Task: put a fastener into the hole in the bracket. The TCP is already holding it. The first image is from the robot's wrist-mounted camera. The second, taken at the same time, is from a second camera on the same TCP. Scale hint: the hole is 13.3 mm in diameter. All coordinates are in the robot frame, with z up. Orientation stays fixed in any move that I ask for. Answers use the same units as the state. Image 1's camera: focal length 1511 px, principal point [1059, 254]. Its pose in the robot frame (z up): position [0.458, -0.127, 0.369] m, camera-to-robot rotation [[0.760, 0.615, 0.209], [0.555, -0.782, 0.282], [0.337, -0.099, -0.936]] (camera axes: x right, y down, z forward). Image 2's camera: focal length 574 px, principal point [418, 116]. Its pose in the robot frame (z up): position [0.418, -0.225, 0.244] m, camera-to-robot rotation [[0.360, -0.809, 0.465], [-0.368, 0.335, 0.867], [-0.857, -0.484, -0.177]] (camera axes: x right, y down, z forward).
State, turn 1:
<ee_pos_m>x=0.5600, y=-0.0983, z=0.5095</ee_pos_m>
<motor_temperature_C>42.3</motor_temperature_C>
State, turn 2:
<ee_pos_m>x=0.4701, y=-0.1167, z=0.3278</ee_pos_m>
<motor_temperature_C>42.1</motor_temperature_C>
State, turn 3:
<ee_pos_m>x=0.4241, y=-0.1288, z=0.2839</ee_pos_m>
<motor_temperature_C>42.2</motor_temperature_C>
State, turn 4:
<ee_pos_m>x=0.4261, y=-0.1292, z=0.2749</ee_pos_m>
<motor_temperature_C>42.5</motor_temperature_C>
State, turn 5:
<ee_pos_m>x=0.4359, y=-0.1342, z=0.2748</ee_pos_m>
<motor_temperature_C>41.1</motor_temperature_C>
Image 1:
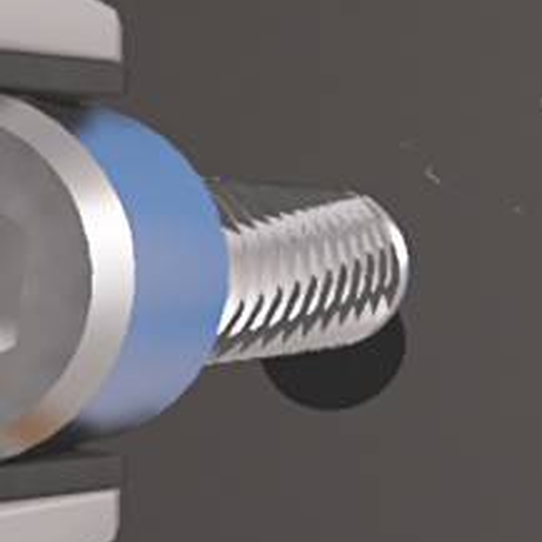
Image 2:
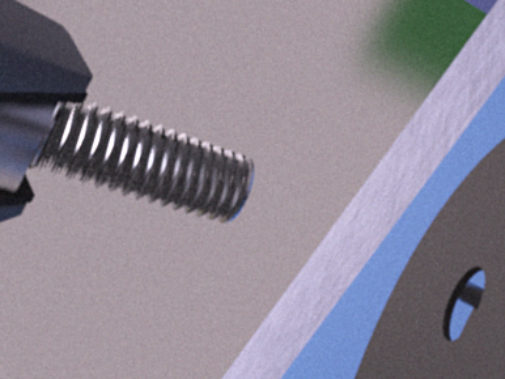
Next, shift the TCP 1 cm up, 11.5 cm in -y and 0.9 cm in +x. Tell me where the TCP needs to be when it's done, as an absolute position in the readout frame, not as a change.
x=0.4449, y=-0.2492, z=0.2848
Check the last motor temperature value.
41.1 C
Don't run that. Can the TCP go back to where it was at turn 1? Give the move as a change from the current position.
x=0.1241, y=0.0359, z=0.2347
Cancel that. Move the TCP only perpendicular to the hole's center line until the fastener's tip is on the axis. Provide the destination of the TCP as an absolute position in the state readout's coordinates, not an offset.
x=0.4347, y=-0.1397, z=0.2748
